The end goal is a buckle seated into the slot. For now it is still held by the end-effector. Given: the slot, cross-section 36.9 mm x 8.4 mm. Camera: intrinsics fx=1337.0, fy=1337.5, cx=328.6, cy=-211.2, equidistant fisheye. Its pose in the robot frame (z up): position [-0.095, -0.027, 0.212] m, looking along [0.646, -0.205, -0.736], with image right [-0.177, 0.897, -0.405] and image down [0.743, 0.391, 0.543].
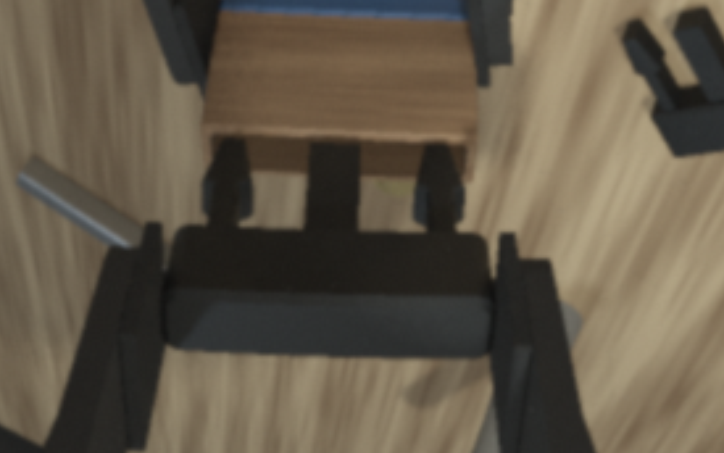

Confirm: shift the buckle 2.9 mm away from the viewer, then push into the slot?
Not yet. Swing the buckle's rear end 18° away from the viewer, pivoting on its leading end. Then make that move, and guide it straight in.
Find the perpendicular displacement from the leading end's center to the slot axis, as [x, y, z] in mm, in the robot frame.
[2.8, 0.9, -0.1]
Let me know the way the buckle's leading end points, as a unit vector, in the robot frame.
[0.40, -0.29, -0.87]
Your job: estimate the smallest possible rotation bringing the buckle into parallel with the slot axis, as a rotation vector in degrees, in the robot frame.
[-2, 17, -6]
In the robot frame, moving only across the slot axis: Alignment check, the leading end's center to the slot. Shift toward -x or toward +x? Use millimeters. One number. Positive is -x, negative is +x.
-2.8
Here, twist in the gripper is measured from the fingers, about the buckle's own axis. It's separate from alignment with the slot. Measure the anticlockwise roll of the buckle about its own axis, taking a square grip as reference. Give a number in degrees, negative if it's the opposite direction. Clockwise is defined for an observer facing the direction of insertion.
0
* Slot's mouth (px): (338, 157)
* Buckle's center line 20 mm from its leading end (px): (331, 245)
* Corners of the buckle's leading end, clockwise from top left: (221, 137), (449, 143), (447, 184), (222, 177)
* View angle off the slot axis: 51°
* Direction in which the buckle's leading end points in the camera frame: [0.03, -0.29, 0.96]
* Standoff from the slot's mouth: 3.2 mm
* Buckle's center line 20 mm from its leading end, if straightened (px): (326, 278)
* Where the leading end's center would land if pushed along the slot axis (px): (336, 144)
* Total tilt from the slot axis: 18°
